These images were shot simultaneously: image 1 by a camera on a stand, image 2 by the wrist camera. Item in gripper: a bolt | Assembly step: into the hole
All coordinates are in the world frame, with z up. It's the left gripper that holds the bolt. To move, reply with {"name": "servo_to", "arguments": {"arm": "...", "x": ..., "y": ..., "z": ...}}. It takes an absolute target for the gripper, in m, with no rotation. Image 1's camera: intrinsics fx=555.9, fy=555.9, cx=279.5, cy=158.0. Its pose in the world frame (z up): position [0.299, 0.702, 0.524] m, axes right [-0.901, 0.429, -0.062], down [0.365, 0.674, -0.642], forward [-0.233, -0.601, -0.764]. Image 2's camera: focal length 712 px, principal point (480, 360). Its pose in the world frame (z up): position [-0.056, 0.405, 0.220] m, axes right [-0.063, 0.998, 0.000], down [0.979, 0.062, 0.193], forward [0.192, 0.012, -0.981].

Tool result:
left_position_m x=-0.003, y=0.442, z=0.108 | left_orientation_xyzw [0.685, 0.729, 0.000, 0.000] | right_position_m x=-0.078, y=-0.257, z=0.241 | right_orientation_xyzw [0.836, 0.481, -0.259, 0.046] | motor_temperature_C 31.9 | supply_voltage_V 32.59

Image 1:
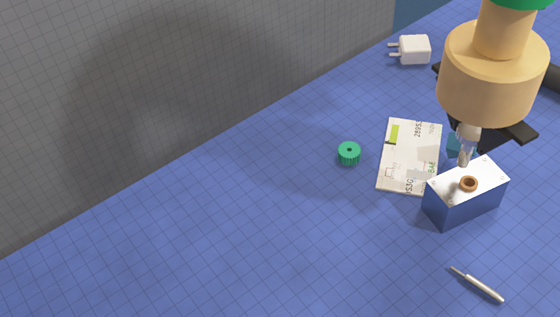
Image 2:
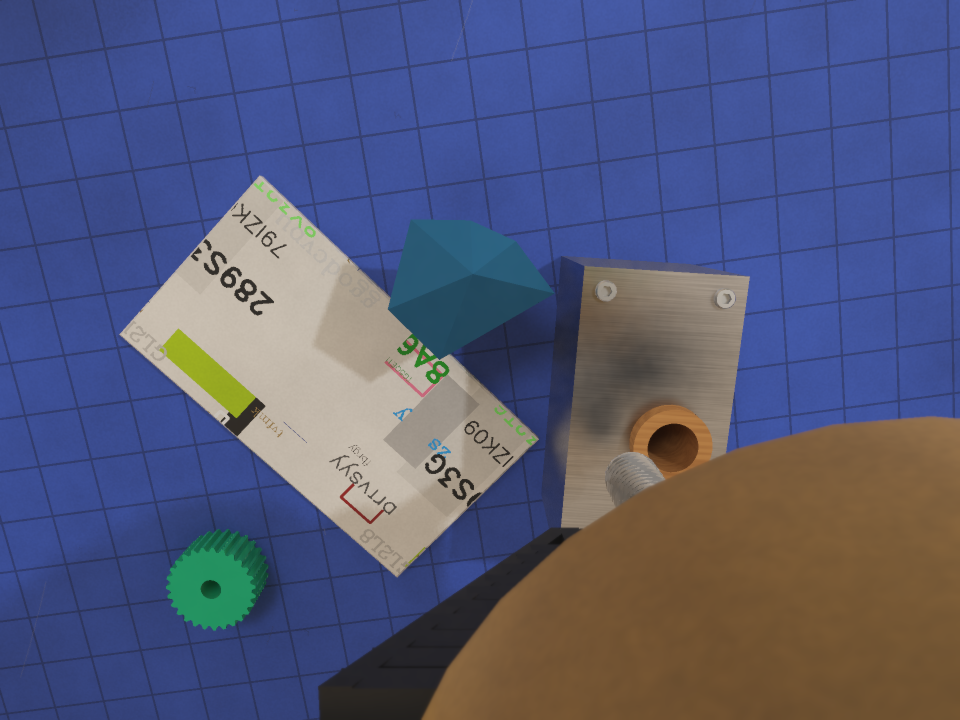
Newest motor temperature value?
31.9 C

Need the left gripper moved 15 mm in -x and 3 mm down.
{"name": "servo_to", "arguments": {"arm": "left", "x": -0.018, "y": 0.442, "z": 0.105}}

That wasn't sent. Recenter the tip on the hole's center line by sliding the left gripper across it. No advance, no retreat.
{"name": "servo_to", "arguments": {"arm": "left", "x": -0.005, "y": 0.455, "z": 0.108}}
